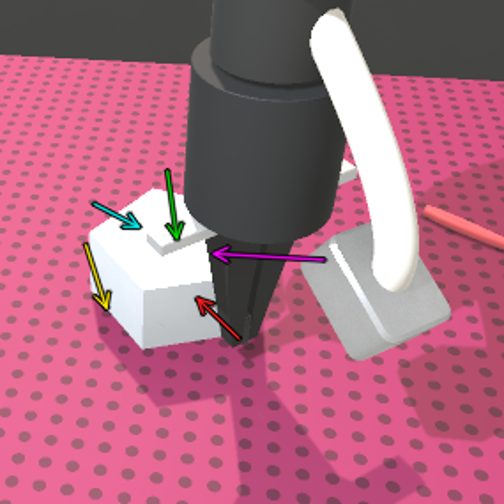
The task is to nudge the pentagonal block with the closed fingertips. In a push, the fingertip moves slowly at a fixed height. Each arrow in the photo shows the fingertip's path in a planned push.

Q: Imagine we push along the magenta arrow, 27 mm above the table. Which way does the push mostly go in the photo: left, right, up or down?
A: left

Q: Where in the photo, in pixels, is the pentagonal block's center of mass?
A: [174, 266]

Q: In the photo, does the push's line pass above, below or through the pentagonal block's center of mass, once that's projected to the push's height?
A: Through it

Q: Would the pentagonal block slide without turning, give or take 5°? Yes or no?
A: Yes
